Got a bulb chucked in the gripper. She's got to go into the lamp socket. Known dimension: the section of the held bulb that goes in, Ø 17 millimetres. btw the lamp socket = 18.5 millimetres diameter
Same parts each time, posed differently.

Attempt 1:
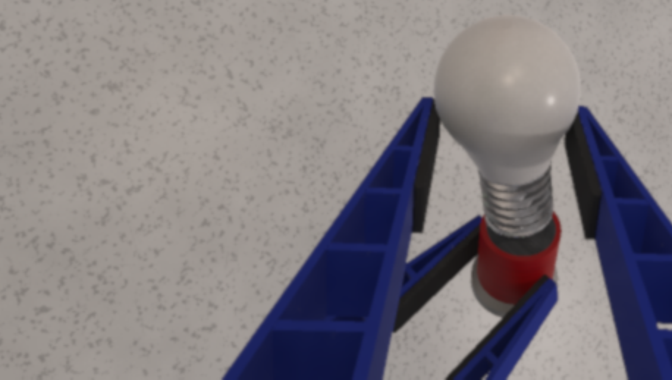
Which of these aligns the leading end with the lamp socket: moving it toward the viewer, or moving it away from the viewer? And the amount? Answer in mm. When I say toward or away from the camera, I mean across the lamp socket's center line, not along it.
9 mm away

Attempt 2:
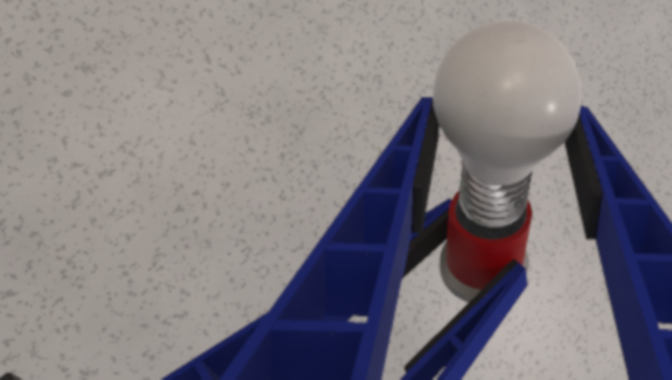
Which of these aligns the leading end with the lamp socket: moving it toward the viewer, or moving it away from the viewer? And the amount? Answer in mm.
5 mm away

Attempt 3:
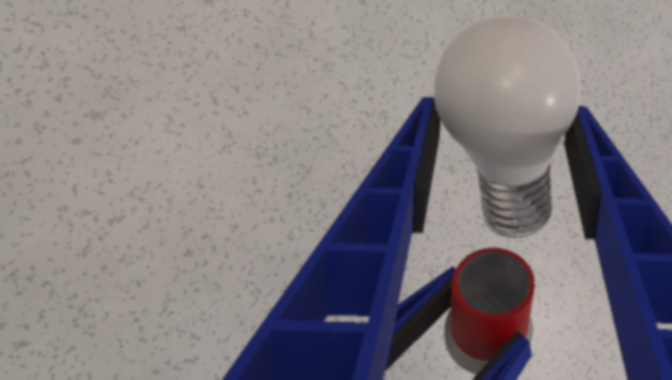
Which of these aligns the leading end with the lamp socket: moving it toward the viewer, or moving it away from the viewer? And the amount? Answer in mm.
1 mm toward

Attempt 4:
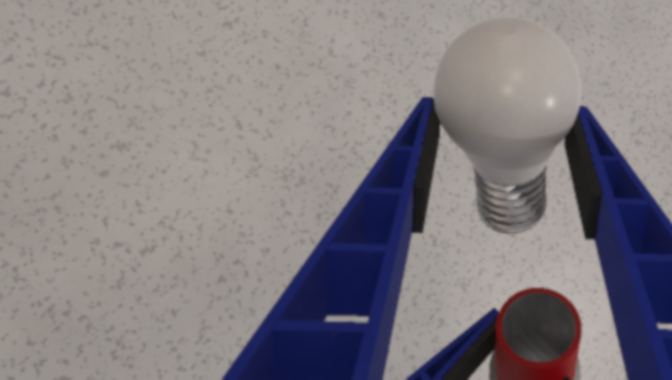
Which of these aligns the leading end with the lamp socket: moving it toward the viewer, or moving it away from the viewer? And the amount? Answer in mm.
12 mm toward
